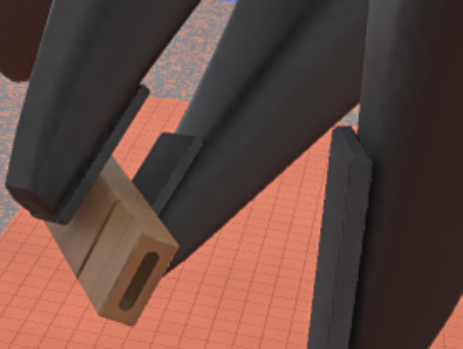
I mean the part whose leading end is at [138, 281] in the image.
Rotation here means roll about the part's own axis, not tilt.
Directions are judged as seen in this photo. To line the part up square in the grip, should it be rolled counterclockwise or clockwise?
clockwise

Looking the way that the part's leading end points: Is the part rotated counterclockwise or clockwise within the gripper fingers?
clockwise

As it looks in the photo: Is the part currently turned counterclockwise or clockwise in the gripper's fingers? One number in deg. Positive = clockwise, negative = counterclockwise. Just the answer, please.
-18.6
